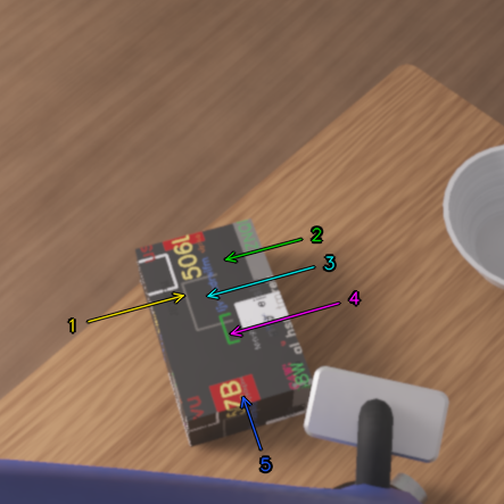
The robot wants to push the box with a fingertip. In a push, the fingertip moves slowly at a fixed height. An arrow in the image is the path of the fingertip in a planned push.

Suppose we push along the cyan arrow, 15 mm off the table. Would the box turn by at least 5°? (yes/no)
yes
